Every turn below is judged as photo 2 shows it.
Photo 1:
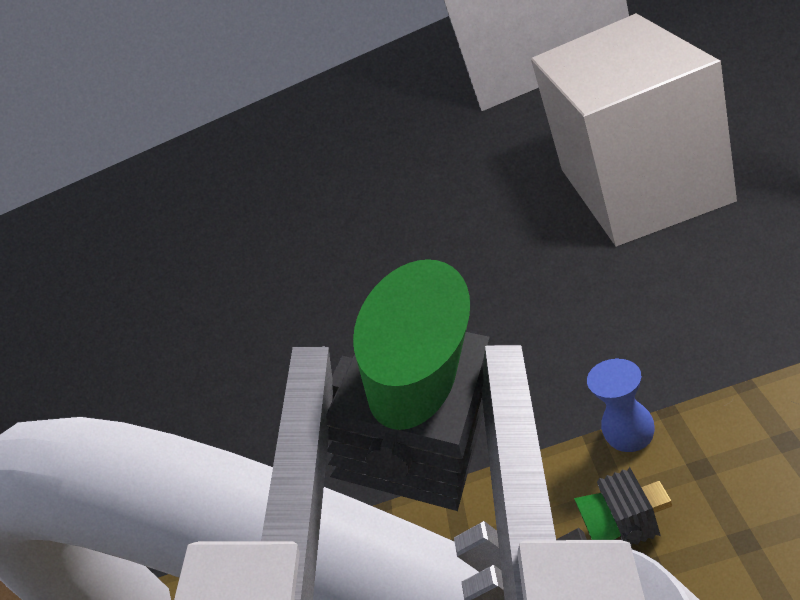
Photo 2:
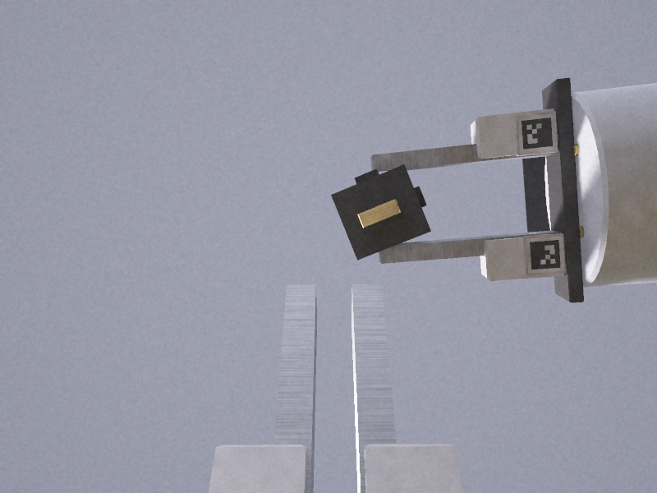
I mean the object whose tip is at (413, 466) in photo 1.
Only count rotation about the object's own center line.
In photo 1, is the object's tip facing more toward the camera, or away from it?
away

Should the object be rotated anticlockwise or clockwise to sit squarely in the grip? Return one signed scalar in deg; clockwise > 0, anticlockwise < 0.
17
